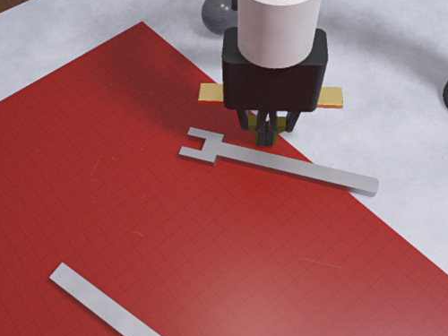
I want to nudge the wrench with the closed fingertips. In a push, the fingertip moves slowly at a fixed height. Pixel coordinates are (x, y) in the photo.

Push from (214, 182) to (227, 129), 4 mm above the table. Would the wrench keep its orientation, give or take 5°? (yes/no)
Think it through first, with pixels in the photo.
In the photo, it goes mostly up.
The center of mass is at (267, 162).
The push's line passes left of the center of mass.
Pushing up, left of the center of mass, turns it clockwise.
Answer: no
